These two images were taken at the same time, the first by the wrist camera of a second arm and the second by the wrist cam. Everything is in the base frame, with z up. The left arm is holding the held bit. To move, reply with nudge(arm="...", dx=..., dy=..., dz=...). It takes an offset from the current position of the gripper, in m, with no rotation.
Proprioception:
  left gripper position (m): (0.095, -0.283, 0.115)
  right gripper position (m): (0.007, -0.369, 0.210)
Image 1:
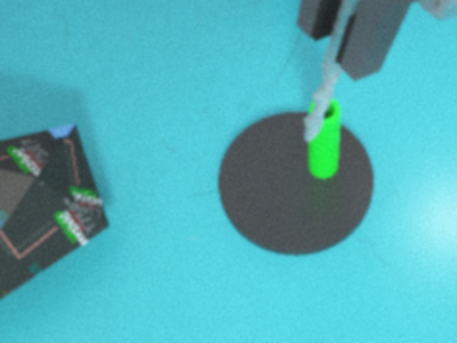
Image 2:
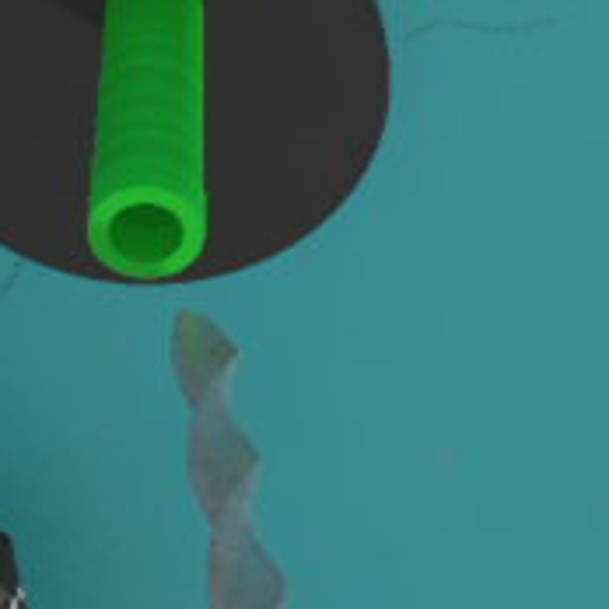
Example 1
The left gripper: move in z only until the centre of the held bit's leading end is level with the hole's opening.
nudge(arm="left", dx=0.000, dy=0.000, dz=-0.002)

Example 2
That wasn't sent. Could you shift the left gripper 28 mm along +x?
nudge(arm="left", dx=0.028, dy=0.000, dz=0.000)
